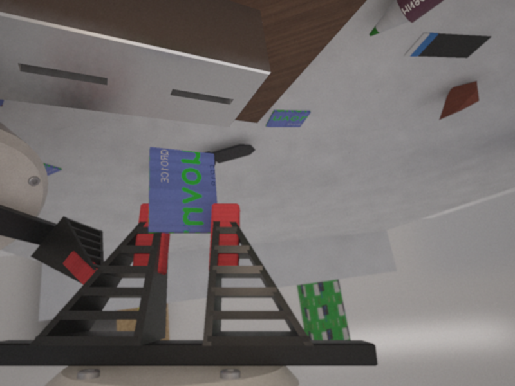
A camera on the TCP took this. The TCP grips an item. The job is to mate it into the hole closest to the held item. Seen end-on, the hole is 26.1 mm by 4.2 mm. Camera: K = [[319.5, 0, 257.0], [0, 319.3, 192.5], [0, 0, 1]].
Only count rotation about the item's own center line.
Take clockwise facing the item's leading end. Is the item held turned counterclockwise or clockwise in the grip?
Counterclockwise
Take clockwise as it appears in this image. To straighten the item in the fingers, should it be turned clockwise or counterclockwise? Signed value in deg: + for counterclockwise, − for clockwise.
+24
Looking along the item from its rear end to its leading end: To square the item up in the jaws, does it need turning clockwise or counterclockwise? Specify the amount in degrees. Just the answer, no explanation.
Counterclockwise, 24°
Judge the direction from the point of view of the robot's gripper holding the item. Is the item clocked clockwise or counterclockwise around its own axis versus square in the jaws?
Clockwise
